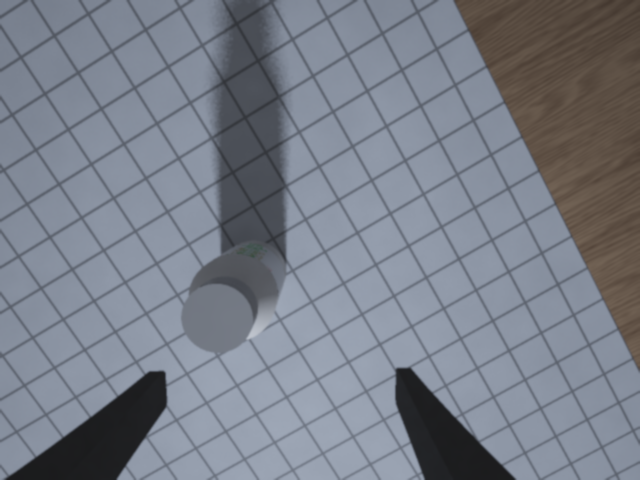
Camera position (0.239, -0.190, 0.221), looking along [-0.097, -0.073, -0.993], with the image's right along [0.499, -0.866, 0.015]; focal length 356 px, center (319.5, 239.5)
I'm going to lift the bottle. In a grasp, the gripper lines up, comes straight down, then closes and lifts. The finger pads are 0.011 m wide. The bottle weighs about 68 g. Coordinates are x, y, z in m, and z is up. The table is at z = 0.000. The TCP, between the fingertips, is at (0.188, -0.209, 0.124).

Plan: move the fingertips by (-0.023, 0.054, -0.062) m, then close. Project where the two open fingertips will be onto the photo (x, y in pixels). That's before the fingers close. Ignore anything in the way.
(93, 301) and (238, 299)

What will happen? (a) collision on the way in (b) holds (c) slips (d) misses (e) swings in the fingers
a
